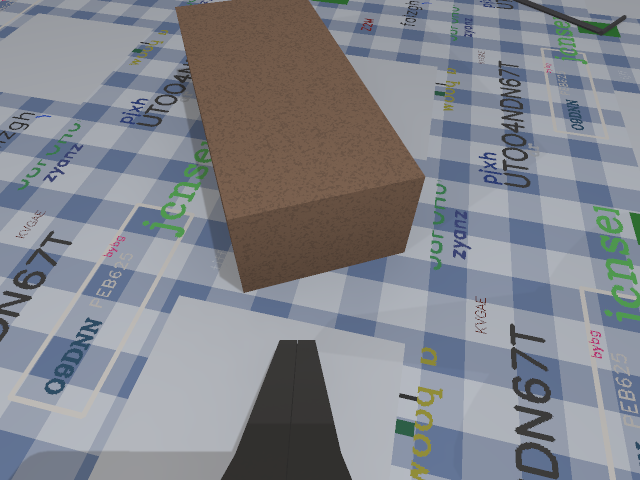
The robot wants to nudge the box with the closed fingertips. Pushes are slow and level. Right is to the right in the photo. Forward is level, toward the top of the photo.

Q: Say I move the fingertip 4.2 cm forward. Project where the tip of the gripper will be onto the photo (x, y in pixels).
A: (301, 236)

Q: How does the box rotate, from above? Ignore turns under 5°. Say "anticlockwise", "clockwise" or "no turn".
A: no turn

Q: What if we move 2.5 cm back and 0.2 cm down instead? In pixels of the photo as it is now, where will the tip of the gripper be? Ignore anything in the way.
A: (294, 442)
